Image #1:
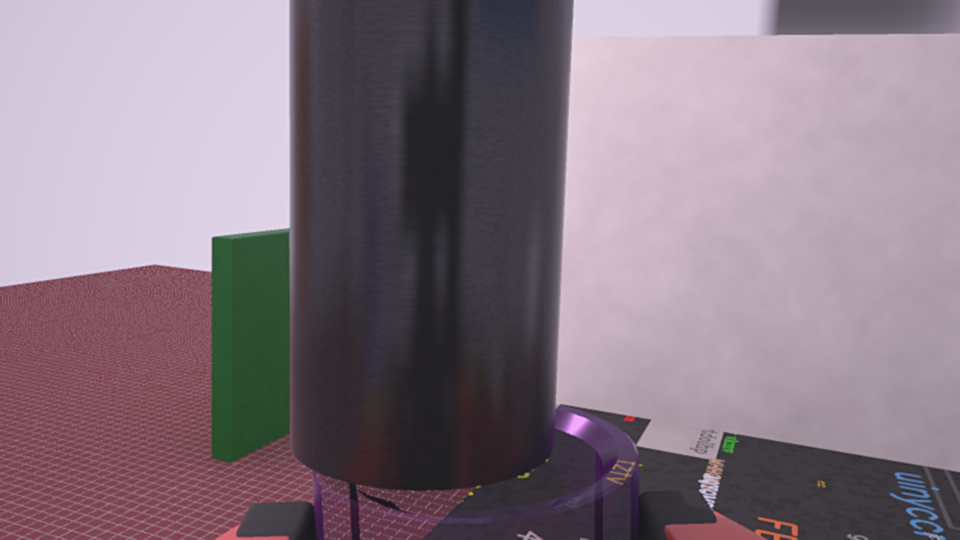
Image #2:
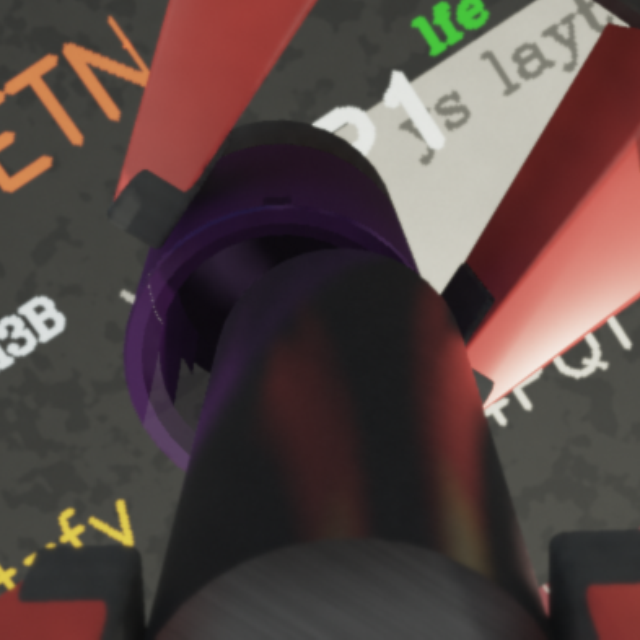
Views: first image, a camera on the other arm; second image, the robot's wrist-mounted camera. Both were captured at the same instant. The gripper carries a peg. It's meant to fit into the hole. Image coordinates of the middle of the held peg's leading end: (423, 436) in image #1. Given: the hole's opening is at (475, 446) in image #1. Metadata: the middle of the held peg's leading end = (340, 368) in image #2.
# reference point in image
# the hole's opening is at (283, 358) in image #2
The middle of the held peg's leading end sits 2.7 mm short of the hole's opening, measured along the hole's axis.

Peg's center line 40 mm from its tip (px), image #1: (431, 94)
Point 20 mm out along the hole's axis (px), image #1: (471, 287)
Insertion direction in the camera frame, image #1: [0.02, 0.99, 0.14]
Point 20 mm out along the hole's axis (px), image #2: (286, 426)
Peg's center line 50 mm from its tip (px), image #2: (346, 577)
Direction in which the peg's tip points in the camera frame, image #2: [-0.02, -0.23, 0.97]
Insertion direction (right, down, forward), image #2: [-0.07, -0.25, 0.97]
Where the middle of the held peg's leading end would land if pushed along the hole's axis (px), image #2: (339, 360)
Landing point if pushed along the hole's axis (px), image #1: (424, 458)

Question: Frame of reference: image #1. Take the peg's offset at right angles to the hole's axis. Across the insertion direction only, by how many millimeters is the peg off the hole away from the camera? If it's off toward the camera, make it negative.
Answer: -3 mm

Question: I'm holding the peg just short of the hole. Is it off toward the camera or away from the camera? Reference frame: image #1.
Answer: It's off toward the camera.

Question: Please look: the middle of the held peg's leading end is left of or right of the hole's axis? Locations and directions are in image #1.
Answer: Left

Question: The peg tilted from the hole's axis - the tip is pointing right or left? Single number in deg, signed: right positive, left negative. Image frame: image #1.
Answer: -3.1

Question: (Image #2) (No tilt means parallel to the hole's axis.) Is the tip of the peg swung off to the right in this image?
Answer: Yes.

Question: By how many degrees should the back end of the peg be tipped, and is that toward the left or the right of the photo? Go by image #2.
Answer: 2.7°, toward the right.
